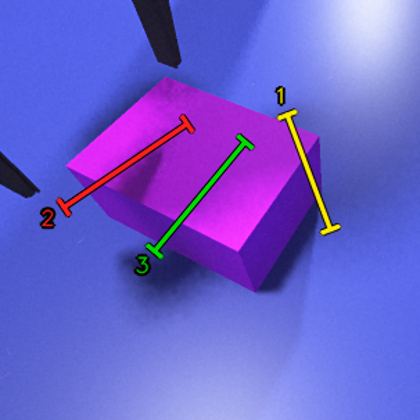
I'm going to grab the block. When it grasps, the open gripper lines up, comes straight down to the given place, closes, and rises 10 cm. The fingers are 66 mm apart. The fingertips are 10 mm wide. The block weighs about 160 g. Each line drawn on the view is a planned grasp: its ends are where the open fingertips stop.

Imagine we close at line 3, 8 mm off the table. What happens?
It's held firmly, and lifts cleanly.
